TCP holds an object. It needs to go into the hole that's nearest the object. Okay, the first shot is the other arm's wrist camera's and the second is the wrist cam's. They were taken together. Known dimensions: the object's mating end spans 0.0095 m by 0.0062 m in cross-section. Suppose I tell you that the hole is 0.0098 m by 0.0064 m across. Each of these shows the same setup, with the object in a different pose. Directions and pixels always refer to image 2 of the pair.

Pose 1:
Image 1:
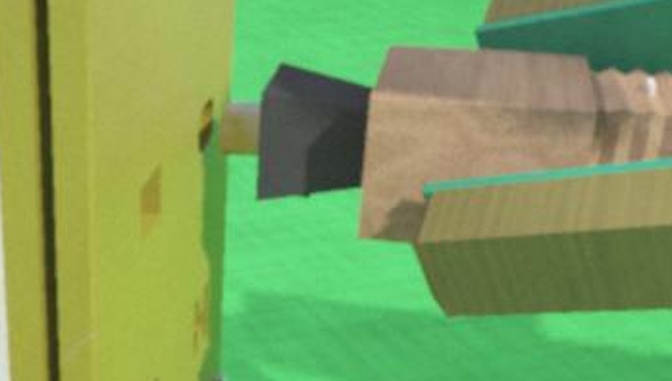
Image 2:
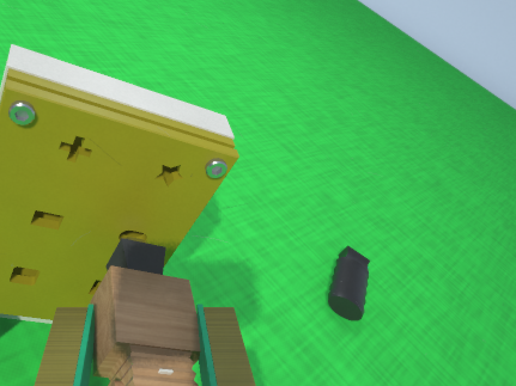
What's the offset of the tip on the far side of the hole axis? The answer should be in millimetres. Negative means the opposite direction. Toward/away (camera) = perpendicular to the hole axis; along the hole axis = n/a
0.0

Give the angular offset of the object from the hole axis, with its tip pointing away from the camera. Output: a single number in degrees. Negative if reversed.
0

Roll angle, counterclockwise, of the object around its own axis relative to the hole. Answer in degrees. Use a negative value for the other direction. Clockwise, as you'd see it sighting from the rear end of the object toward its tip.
0

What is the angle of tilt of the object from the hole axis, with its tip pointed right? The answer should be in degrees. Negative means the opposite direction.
0

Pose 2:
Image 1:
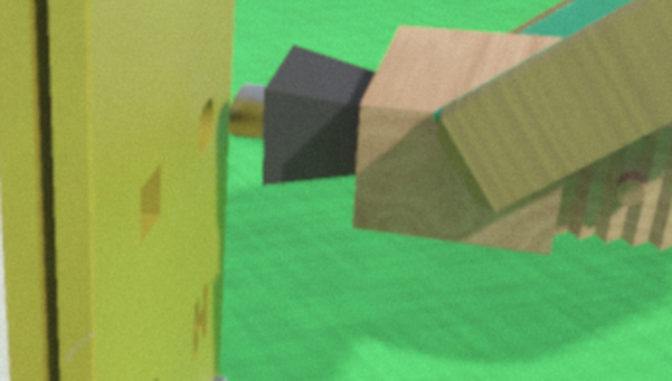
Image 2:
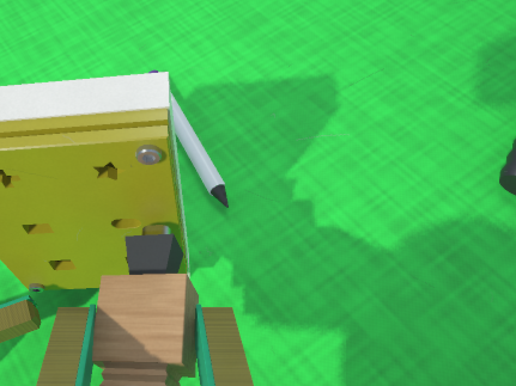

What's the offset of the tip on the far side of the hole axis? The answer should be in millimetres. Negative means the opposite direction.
-0.9

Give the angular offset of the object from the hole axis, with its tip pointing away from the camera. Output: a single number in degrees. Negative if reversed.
-1

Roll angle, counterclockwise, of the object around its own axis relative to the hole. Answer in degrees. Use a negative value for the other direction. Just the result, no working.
+9

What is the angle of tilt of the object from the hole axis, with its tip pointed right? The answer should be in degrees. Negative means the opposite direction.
+5

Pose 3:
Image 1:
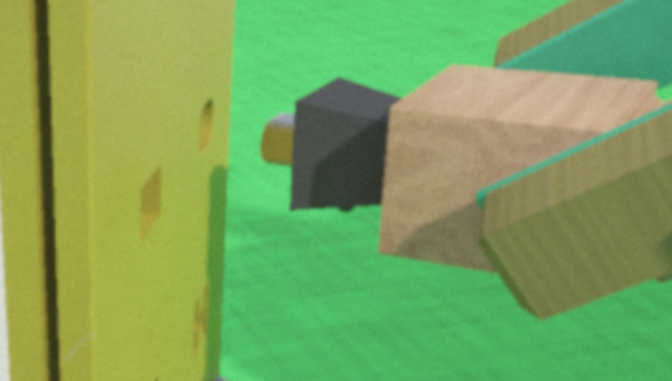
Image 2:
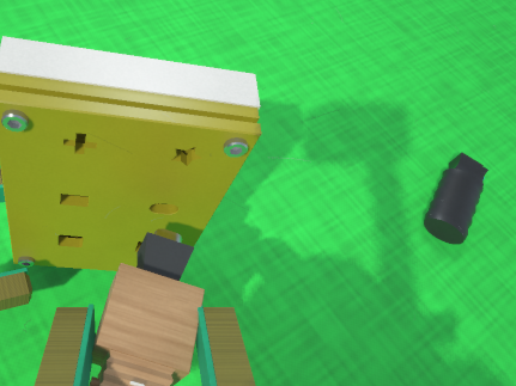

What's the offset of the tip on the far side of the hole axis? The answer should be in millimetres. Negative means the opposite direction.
+1.8

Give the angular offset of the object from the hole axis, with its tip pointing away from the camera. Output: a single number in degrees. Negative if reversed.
+5

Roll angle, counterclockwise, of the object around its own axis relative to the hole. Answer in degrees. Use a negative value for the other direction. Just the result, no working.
-3

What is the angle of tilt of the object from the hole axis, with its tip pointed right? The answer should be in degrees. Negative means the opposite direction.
+13

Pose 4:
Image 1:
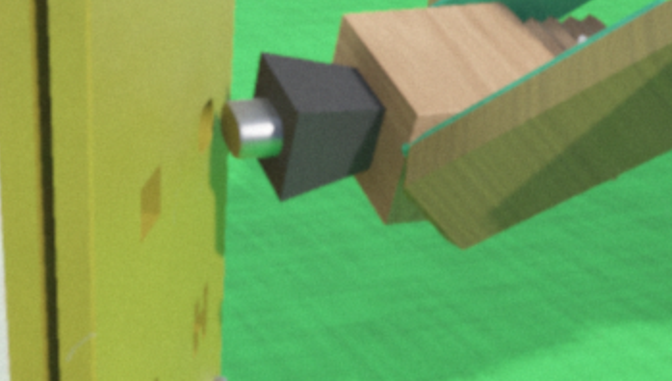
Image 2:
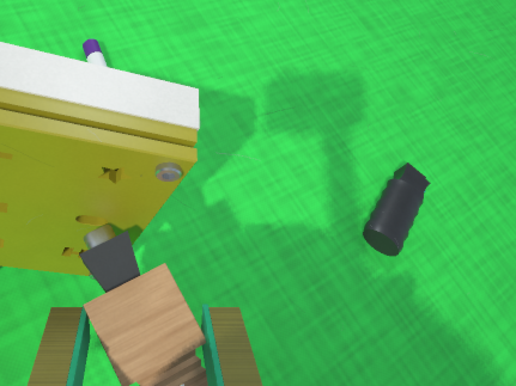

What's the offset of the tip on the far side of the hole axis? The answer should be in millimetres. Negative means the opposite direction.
+1.3

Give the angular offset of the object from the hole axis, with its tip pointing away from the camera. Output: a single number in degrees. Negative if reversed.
-6

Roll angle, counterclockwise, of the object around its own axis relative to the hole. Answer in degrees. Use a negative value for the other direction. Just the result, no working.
+17

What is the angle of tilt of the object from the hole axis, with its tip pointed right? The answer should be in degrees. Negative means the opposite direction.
-30

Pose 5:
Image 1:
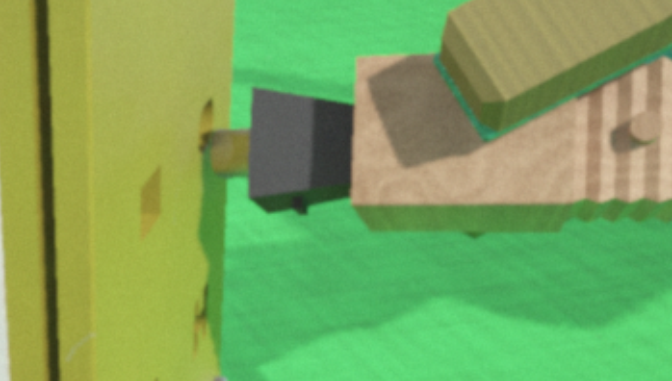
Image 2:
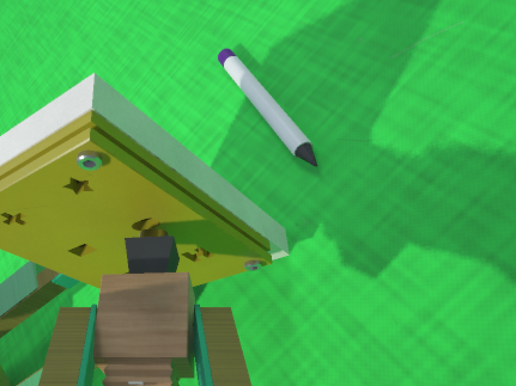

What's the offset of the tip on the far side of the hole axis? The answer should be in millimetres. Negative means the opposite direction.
+2.9

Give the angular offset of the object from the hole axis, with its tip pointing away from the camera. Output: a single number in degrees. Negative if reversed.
+5

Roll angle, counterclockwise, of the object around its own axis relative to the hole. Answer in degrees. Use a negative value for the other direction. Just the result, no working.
-29

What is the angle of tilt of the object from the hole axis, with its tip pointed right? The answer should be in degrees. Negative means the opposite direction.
+4

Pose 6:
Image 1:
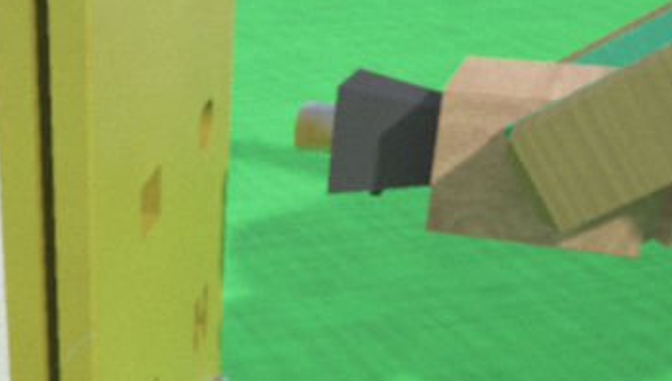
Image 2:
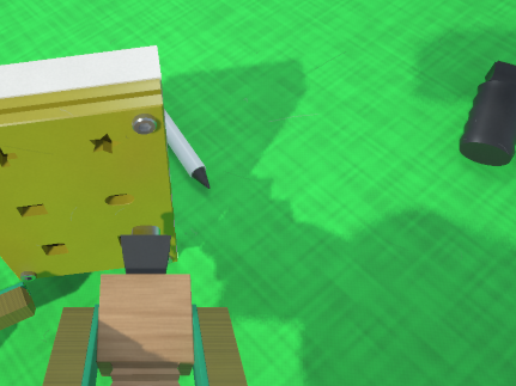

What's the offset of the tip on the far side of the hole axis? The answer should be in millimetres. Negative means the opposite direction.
+0.8

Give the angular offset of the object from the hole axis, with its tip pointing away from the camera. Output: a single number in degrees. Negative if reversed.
-1

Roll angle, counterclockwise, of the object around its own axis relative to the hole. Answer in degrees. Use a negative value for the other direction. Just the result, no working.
-5

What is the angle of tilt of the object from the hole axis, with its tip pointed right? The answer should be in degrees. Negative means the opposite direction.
+5
